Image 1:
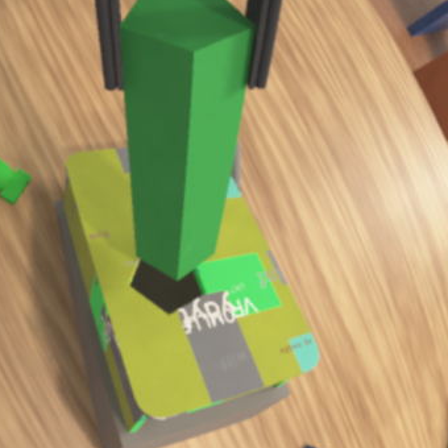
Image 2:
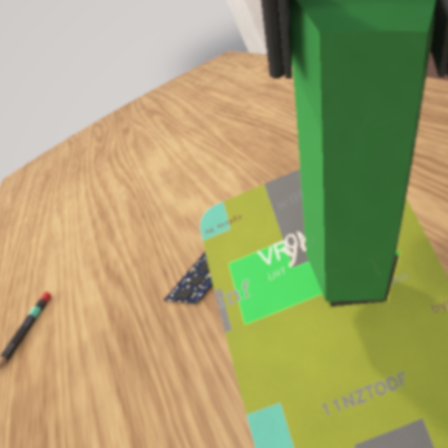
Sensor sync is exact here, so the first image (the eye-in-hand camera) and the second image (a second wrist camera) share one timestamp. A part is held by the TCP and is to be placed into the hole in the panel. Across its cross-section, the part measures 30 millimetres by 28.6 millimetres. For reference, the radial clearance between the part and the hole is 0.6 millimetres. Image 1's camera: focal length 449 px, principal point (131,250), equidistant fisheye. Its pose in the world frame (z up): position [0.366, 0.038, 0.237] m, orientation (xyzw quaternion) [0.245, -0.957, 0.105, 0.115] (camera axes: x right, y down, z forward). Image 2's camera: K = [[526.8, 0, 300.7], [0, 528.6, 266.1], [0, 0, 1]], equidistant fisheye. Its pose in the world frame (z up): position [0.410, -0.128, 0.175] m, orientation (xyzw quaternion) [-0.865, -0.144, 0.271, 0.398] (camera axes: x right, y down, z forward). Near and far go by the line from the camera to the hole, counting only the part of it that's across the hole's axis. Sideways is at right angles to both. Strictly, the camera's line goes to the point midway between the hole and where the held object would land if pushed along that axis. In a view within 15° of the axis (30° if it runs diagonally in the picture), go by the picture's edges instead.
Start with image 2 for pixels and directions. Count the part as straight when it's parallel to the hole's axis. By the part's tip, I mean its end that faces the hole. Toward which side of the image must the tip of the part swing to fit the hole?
Right
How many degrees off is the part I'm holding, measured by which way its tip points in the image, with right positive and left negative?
-12°
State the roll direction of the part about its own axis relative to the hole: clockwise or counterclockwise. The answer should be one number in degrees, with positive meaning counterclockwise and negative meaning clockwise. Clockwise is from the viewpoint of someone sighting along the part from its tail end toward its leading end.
2
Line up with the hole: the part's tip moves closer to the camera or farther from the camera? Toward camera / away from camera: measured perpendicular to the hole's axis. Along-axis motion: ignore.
Farther
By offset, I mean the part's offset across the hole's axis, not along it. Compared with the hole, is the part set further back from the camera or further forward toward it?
Further forward
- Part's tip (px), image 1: (174,244)
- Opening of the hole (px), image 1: (167,277)
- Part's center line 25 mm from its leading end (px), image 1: (177,204)
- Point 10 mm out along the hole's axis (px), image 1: (173,264)
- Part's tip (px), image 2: (352,265)
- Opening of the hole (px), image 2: (357,269)
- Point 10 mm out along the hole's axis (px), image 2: (352,255)
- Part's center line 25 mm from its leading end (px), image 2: (355,219)
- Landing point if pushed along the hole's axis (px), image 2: (359,284)
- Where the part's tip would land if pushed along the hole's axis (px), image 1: (166,264)
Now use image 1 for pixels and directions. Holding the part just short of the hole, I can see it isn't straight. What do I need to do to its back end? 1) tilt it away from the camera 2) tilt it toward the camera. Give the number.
1
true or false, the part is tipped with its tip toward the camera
false
